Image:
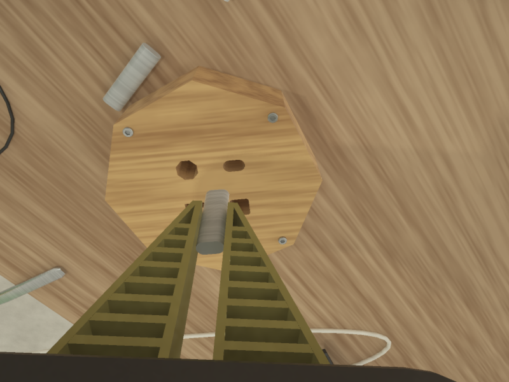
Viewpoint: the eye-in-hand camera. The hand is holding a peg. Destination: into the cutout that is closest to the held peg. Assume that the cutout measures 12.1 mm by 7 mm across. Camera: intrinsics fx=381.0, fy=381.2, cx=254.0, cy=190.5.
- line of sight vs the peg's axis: 32°
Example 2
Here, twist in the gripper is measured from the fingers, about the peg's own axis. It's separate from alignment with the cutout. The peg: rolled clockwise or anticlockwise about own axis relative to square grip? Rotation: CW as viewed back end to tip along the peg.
anticlockwise
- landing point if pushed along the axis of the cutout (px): (221, 168)
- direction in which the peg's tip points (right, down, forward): [-0.01, -0.52, 0.85]
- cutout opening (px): (234, 165)
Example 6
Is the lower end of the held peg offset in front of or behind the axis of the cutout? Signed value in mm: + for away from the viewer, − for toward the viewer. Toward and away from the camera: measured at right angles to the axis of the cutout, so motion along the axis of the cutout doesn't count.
2.7
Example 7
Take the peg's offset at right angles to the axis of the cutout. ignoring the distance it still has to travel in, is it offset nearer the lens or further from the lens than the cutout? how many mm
further from the lens, 2.7 mm
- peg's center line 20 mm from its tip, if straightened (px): (214, 219)
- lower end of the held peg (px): (217, 195)
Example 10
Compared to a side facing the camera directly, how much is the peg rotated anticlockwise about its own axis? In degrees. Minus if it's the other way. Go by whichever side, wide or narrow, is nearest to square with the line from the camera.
15
